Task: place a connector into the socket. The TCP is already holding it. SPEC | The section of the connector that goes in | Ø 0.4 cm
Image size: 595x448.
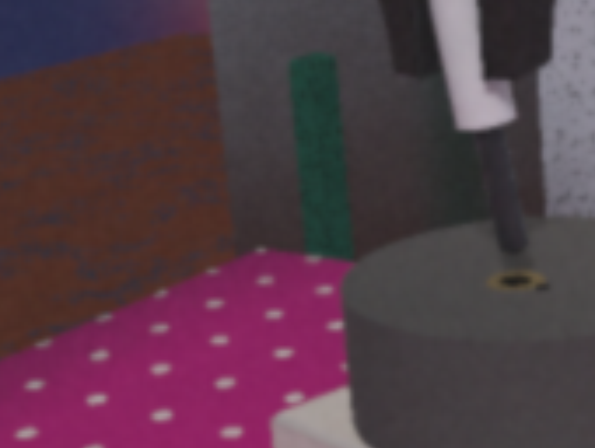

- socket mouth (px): (515, 281)
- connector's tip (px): (514, 250)
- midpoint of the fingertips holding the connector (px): (473, 71)
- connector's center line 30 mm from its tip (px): (467, 33)
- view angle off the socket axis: 71.4 degrees
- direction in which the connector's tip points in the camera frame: [0.21, 0.95, 0.21]

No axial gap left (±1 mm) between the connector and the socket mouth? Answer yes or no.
no
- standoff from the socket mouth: 4 mm
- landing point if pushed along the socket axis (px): (516, 281)

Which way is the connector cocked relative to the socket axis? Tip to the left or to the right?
right

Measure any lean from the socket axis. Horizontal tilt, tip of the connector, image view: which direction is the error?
Right

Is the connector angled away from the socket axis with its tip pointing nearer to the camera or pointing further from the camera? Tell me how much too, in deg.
nearer, 2.2 degrees
